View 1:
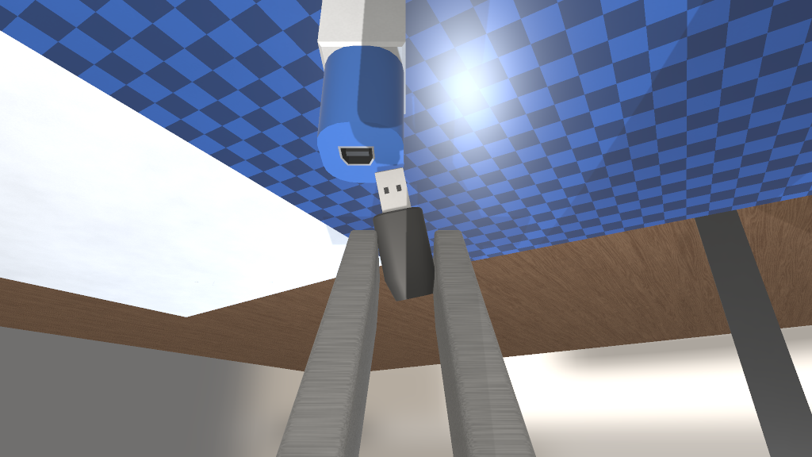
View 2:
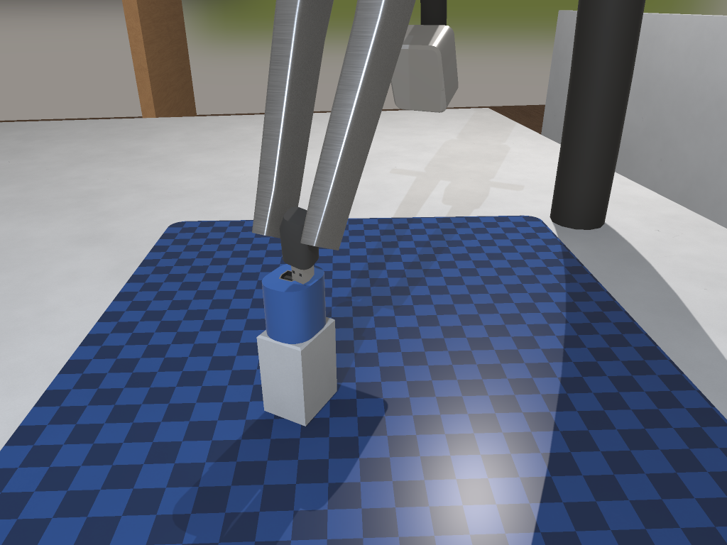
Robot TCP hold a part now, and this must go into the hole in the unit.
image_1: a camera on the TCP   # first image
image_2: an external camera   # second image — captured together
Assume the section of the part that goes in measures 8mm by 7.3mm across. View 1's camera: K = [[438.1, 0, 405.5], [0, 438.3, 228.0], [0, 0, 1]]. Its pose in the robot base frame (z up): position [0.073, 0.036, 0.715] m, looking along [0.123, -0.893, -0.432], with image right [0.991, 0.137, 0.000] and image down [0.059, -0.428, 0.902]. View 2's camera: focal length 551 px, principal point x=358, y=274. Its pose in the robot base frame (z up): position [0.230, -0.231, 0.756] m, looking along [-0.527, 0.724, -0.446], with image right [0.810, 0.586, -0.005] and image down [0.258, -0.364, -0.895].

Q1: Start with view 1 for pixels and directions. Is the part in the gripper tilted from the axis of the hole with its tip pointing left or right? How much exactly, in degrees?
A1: 13° left
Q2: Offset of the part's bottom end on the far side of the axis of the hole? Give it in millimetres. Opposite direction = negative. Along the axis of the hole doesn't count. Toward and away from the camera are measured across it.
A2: +2.9
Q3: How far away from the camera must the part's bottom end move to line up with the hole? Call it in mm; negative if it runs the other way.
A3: -2.9
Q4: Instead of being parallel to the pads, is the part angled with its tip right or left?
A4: Left
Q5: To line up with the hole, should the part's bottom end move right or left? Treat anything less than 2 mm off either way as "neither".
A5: Left
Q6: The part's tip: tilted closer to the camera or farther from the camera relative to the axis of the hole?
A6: Closer
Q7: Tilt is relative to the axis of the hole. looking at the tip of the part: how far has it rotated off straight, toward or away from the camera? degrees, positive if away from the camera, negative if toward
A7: -17°
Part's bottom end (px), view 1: x=388, y=173
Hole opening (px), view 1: x=357, y=156
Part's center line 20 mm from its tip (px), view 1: x=402, y=241
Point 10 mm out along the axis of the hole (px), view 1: x=355, y=186
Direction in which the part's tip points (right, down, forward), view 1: [-0.20, -0.97, 0.13]
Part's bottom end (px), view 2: x=302, y=276
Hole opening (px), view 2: x=290, y=276
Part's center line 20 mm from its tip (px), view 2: x=299, y=244
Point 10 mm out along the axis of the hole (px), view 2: x=289, y=256
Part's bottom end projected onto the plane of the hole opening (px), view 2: x=302, y=283
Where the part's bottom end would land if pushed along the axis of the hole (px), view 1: x=388, y=163
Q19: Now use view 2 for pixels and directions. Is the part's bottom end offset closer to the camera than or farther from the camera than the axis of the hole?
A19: Closer
